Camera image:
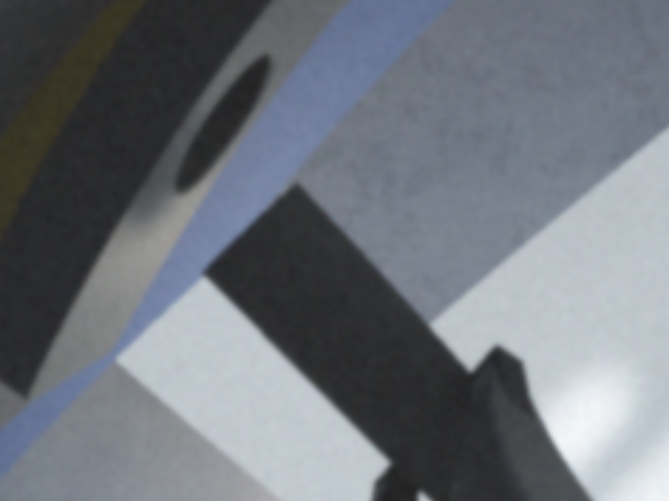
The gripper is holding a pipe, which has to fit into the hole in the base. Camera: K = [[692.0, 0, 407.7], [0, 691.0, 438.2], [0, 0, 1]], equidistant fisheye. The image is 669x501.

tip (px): (248, 226)
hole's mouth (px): (225, 124)
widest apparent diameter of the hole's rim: 165 px
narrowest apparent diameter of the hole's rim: 35 px
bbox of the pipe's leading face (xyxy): [200, 181, 296, 273]
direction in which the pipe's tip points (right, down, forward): [-0.65, -0.67, -0.36]
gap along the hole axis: 15 mm
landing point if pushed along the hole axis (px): (191, 190)
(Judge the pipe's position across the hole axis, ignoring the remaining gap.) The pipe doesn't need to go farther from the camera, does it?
No, it doesn't.
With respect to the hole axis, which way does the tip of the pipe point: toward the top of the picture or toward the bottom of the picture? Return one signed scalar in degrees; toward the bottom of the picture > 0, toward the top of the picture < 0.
-13
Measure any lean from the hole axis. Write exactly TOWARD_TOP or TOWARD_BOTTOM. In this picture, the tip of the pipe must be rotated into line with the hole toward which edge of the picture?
TOWARD_BOTTOM
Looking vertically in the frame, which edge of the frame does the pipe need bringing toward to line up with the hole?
The top edge
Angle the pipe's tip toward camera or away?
away
